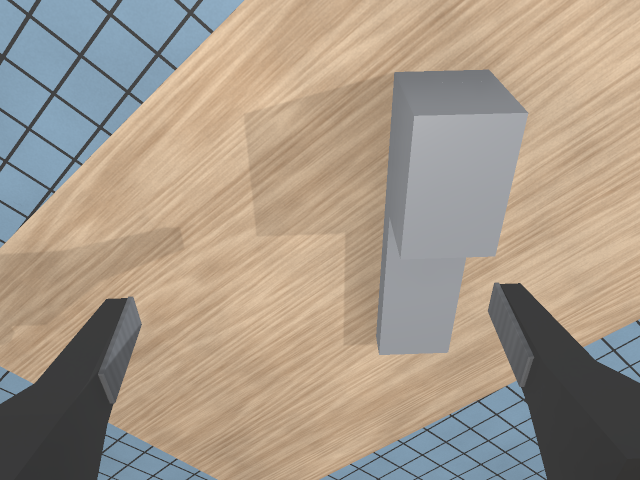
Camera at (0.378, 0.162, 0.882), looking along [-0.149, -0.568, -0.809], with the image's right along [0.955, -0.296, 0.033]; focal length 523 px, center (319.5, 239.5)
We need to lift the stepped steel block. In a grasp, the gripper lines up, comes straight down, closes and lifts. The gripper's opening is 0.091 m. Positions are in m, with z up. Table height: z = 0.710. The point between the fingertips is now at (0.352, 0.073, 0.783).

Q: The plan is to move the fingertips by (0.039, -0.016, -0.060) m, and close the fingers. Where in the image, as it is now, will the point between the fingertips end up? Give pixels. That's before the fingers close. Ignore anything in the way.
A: (428, 192)

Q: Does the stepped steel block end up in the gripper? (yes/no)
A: yes

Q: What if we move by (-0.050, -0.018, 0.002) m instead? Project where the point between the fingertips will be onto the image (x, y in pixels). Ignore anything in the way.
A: (170, 392)

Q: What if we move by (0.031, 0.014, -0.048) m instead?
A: (392, 140)

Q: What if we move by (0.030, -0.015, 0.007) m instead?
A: (446, 335)

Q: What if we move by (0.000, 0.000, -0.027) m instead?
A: (312, 241)

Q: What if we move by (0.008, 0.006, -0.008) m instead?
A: (335, 259)

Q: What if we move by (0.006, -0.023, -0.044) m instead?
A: (348, 259)

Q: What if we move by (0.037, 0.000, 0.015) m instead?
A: (475, 308)
